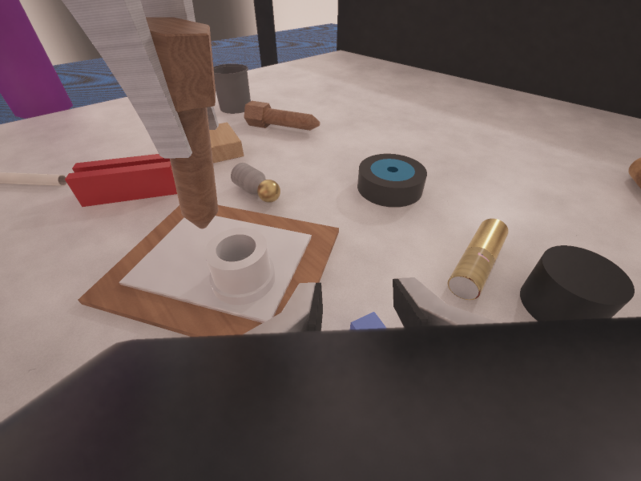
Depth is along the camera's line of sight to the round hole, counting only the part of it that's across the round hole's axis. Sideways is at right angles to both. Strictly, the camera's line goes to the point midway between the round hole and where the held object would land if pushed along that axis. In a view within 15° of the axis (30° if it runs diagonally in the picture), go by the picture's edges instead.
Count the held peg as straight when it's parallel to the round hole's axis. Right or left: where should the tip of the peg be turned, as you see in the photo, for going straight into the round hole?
right
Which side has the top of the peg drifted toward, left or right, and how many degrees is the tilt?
Right, 7°
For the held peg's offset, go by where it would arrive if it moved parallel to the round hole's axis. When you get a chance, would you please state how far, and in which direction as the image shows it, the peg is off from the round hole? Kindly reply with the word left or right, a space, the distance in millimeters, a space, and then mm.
left 13.2 mm
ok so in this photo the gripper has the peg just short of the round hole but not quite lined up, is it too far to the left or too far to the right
too far to the left
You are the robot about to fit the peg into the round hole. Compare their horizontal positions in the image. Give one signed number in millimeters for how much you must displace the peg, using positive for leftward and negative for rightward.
-13.2 mm
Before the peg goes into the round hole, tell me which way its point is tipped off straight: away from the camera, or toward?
Away
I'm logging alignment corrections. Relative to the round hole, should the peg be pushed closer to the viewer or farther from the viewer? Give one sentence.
It should be pushed closer to the viewer.
